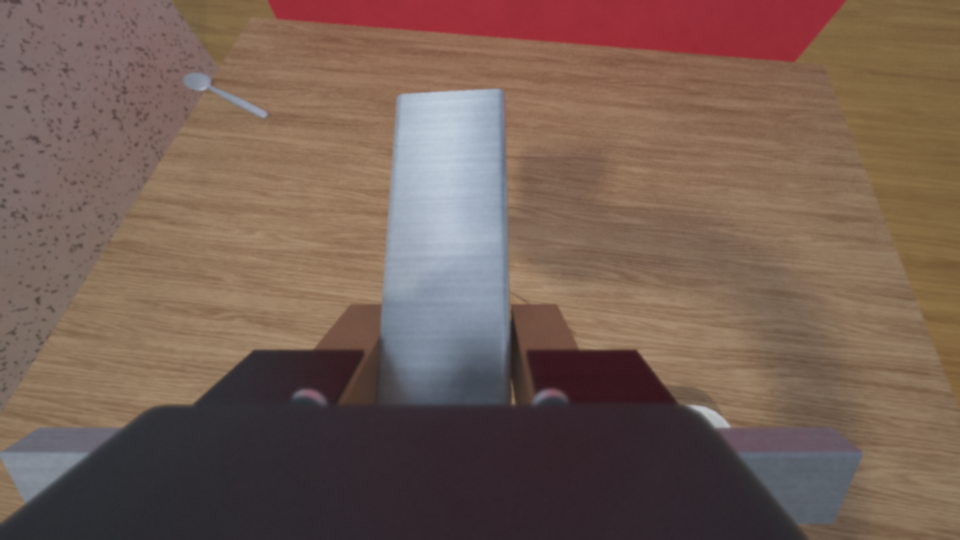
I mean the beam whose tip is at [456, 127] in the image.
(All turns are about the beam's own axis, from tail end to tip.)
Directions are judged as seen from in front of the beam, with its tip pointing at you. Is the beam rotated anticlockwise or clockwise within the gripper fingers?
clockwise
